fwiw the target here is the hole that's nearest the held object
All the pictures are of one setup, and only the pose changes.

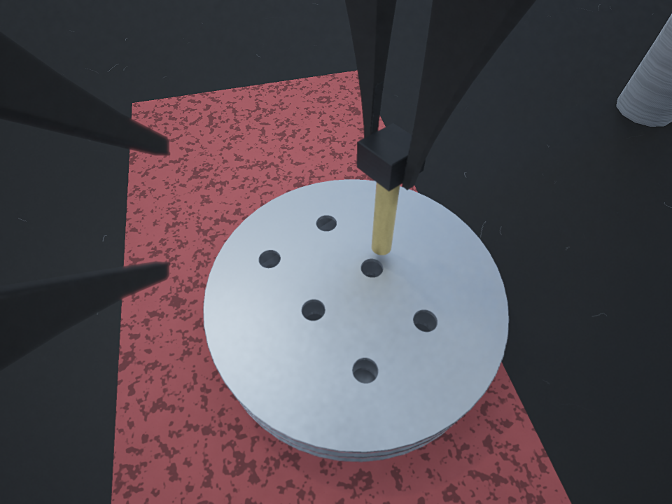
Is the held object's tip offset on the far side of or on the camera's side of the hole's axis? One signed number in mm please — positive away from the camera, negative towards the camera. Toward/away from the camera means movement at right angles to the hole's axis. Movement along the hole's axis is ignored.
9.9

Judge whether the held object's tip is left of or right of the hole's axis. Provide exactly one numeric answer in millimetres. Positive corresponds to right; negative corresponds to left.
3.7

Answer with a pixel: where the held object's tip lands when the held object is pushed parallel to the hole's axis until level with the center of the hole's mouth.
[380, 255]

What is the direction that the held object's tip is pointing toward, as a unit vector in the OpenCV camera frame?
[0.02, 0.63, 0.78]

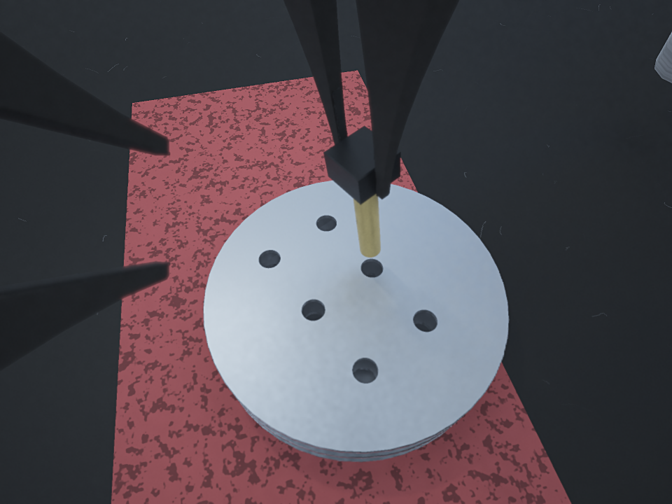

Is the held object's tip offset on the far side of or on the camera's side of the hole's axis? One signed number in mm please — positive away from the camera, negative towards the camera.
1.6

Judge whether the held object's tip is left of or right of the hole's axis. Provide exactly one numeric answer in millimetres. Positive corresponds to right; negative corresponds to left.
-2.2

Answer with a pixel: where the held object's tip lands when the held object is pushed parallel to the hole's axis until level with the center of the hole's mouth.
[368, 265]

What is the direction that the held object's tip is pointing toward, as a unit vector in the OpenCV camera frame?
[0.12, 0.53, 0.84]

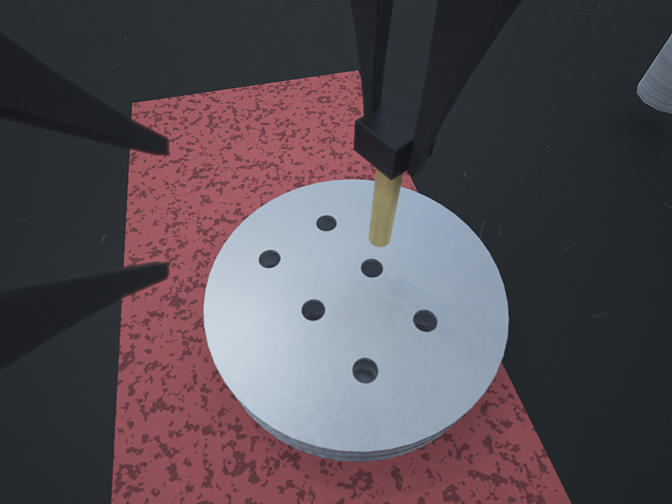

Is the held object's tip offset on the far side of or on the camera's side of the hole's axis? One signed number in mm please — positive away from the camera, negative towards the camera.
-0.7

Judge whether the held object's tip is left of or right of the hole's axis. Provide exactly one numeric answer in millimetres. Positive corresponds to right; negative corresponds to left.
1.8

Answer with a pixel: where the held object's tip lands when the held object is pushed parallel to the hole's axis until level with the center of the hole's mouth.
[374, 269]

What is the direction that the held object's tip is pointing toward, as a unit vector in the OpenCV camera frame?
[0.00, 0.56, 0.83]

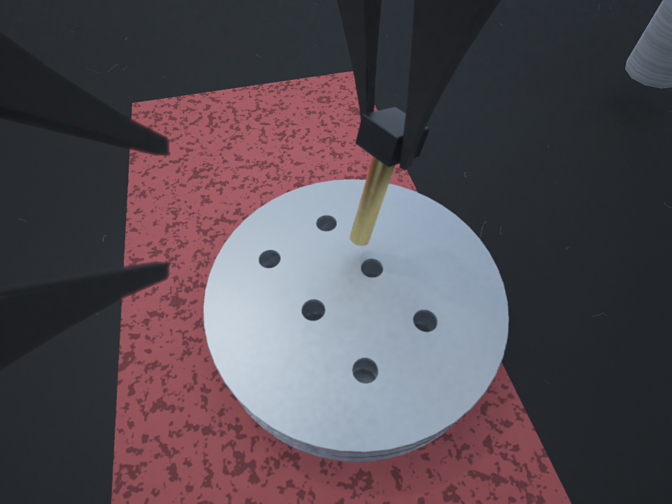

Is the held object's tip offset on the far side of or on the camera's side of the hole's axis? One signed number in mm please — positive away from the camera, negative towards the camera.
9.6

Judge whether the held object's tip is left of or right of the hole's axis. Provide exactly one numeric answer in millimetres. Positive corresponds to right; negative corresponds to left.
-9.4

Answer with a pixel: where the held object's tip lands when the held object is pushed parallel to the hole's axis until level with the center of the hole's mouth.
[357, 253]

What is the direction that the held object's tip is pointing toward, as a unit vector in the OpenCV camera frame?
[-0.19, 0.70, 0.69]

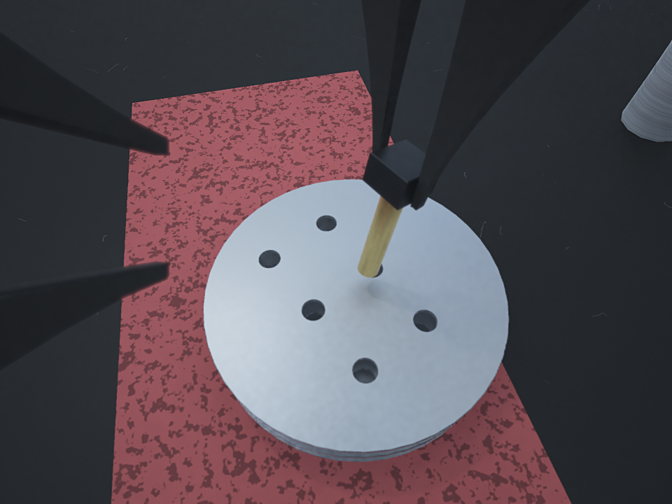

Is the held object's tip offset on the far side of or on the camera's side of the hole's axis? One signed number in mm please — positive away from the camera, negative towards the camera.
-9.8

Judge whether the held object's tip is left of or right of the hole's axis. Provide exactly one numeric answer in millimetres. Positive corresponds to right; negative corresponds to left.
-2.5

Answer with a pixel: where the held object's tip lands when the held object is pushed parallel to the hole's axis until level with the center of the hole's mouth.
[365, 281]

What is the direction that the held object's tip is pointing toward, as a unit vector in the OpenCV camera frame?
[-0.16, 0.65, 0.74]

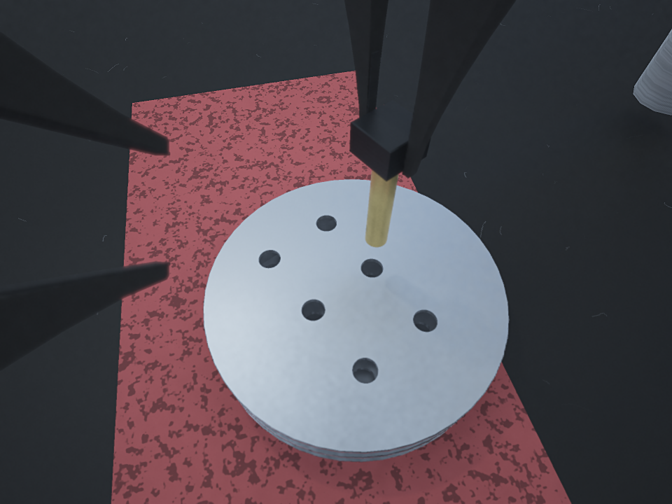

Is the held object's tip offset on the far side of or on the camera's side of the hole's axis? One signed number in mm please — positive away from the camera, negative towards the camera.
0.0

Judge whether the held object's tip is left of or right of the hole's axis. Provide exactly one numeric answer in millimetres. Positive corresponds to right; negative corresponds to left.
0.0

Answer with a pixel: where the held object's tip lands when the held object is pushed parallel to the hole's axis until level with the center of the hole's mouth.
[371, 268]

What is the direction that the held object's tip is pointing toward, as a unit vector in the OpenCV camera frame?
[0.00, 0.56, 0.83]

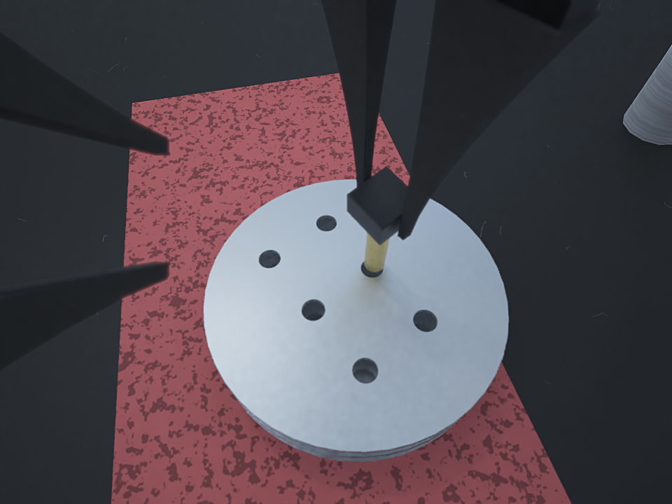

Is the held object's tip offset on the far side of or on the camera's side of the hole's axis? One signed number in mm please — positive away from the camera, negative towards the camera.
1.6

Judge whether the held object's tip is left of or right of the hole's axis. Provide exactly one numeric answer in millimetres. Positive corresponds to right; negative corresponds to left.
1.0

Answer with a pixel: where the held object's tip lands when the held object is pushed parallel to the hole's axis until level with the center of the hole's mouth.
[373, 266]

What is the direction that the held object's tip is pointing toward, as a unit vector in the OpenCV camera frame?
[0.03, 0.40, 0.92]

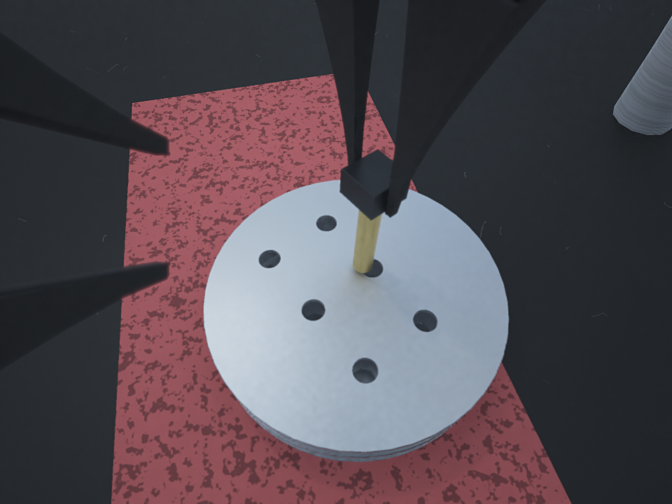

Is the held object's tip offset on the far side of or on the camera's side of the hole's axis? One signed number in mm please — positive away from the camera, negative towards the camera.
0.3

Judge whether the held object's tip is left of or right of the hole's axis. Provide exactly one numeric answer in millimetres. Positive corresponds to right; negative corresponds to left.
-5.8

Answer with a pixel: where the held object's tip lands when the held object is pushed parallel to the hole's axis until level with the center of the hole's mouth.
[362, 266]

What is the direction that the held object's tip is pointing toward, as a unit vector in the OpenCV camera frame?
[-0.03, 0.58, 0.81]
